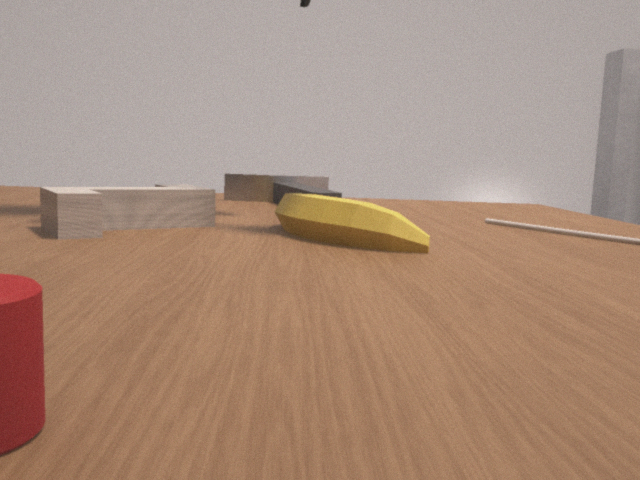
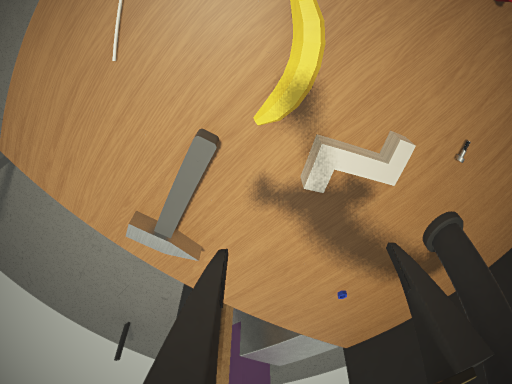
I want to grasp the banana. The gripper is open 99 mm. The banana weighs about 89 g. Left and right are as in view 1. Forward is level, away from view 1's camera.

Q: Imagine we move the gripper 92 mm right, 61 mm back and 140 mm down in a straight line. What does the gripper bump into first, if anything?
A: Nothing
